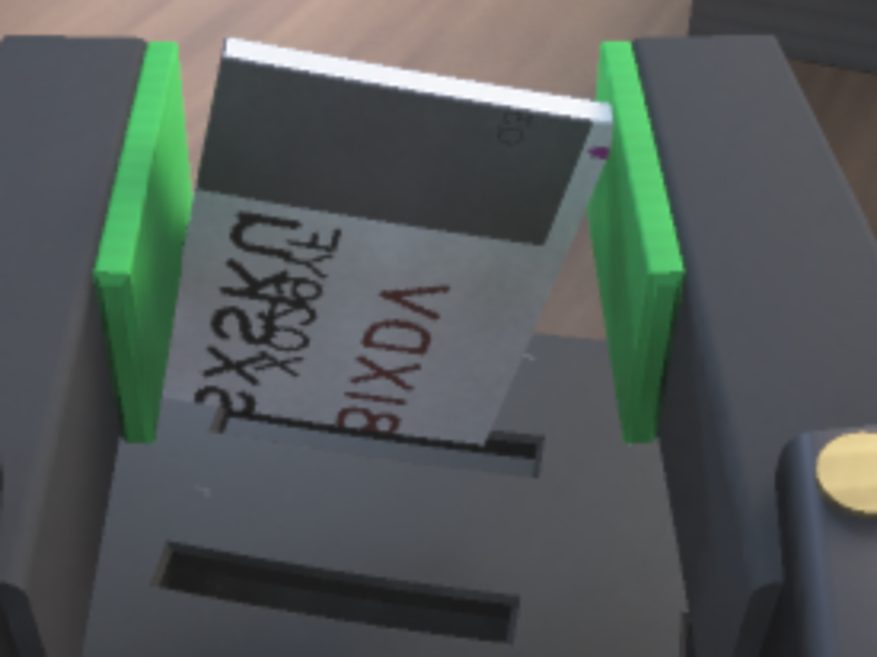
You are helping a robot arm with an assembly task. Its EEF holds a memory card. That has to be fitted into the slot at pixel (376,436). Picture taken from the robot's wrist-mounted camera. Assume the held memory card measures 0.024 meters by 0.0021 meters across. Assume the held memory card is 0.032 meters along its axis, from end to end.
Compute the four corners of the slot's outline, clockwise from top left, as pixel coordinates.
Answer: (228, 397), (537, 440), (533, 473), (216, 428)

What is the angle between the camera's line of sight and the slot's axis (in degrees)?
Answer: 42°

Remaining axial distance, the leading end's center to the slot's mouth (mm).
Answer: 10 mm

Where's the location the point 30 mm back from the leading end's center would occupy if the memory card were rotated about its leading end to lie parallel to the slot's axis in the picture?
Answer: (311, 77)

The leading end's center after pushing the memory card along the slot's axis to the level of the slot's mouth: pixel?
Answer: (324, 499)

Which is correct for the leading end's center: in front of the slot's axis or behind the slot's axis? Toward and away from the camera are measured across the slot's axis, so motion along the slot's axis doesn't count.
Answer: In front

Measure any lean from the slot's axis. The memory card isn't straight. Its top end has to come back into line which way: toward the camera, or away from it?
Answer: away

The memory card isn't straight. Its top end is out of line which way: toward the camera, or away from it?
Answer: toward

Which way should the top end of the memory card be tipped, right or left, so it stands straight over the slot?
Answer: It should be tipped left.

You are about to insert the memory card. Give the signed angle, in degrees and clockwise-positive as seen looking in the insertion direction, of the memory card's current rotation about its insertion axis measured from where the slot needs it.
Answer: -11°

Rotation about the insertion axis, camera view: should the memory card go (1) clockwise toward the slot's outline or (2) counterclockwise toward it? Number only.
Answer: 1

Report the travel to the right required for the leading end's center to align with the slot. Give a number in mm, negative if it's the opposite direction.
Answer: 4

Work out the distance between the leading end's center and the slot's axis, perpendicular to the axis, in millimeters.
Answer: 8 mm
